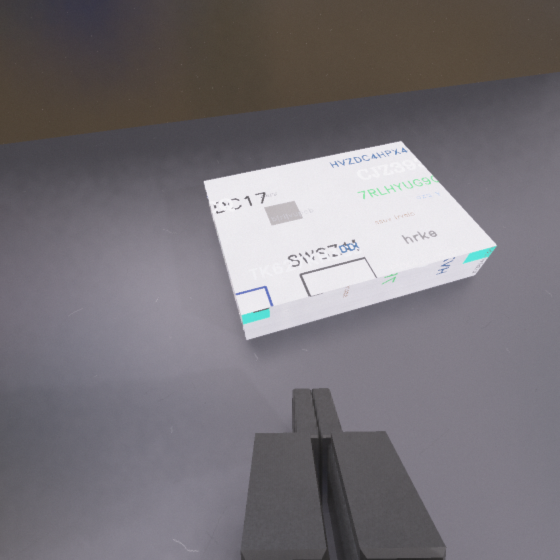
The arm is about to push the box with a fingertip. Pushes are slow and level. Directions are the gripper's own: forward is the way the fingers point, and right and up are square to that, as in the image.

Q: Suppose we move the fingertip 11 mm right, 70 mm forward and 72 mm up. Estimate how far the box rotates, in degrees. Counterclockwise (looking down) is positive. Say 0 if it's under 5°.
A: -19
